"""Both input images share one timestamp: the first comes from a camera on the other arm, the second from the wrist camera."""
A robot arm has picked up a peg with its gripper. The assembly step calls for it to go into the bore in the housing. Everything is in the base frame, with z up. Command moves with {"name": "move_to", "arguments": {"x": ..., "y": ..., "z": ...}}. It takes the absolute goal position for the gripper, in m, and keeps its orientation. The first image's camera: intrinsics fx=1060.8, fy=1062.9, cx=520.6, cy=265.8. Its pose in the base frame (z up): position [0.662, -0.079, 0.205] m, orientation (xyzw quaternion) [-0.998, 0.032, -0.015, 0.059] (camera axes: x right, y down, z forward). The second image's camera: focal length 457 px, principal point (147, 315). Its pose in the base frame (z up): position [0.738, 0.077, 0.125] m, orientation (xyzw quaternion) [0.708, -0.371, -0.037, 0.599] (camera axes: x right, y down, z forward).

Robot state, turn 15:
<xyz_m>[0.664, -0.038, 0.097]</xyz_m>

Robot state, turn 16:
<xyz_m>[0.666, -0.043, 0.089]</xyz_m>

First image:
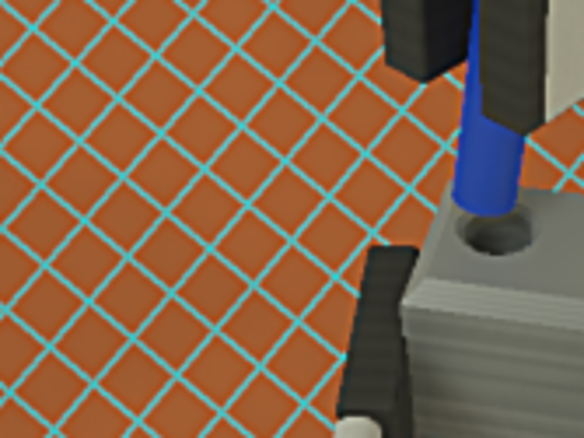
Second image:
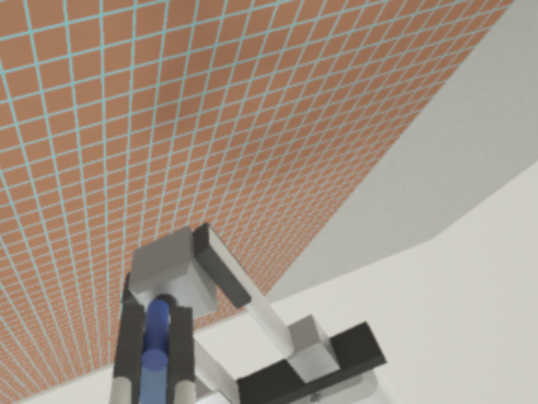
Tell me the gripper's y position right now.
-0.043 m

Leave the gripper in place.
{"name": "move_to", "arguments": {"x": 0.666, "y": -0.043, "z": 0.089}}
